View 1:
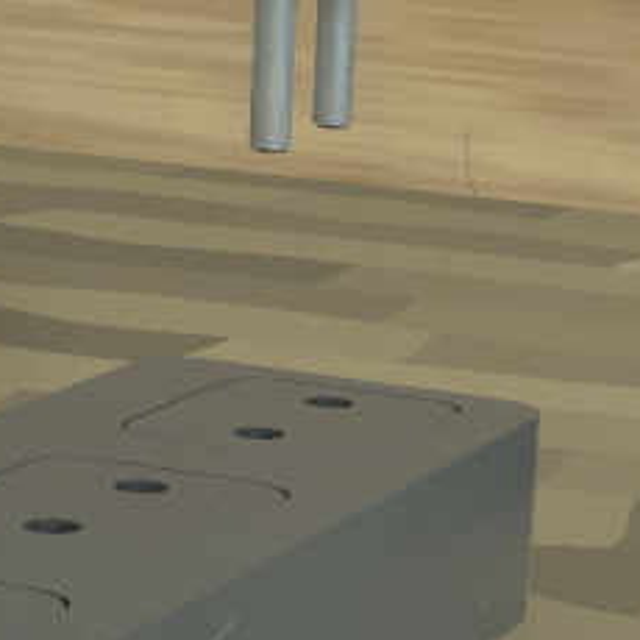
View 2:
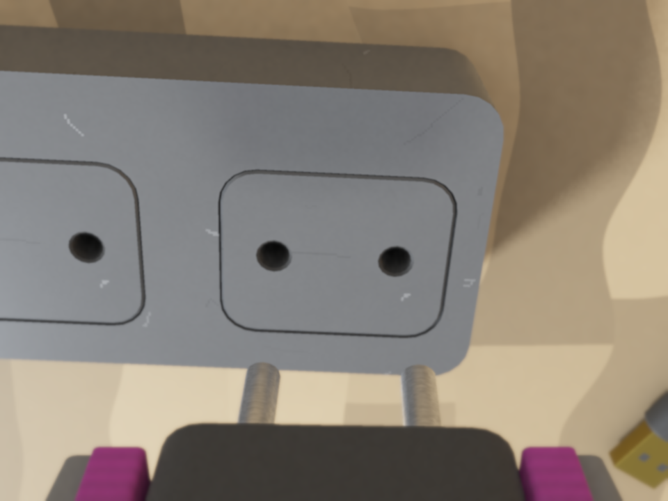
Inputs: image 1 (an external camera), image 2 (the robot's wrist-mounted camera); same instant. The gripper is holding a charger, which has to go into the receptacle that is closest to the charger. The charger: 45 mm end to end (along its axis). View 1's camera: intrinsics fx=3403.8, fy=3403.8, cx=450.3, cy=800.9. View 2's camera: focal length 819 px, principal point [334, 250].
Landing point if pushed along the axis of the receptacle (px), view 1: [289, 415]
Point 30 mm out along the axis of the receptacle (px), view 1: [307, 141]
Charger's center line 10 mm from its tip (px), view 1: [305, 43]
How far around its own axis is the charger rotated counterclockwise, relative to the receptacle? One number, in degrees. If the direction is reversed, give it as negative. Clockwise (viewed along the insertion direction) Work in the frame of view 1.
3
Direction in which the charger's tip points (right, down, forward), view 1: [-0.06, 0.94, 0.35]
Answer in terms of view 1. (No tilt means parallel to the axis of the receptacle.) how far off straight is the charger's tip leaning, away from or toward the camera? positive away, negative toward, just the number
+2°
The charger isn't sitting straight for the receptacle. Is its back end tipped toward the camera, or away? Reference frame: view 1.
Toward
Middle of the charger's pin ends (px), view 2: [340, 374]
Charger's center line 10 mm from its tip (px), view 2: [338, 431]
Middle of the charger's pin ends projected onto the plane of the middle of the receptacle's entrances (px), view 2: [339, 253]
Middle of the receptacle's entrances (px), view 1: [294, 417]
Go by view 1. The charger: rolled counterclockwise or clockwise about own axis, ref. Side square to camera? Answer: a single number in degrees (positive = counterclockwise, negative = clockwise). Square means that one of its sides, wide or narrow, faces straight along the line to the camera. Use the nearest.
-20
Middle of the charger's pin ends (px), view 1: [301, 138]
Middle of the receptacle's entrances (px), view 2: [335, 258]
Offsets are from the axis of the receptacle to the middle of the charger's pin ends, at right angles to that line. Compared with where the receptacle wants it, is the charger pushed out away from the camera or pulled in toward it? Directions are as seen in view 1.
Pushed out
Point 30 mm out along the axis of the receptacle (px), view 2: [335, 379]
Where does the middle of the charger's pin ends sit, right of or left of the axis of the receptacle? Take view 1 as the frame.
Left
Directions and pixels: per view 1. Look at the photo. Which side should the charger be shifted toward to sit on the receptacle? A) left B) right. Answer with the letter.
B
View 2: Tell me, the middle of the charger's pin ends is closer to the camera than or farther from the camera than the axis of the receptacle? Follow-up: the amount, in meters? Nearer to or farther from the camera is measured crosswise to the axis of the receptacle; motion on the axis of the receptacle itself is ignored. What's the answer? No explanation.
0.001 m closer
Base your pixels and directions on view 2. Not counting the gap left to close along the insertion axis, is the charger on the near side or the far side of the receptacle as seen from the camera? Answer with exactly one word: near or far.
near
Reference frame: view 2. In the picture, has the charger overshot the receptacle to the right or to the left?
It has overshot to the right.
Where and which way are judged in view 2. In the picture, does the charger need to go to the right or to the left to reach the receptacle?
It needs to go to the left.
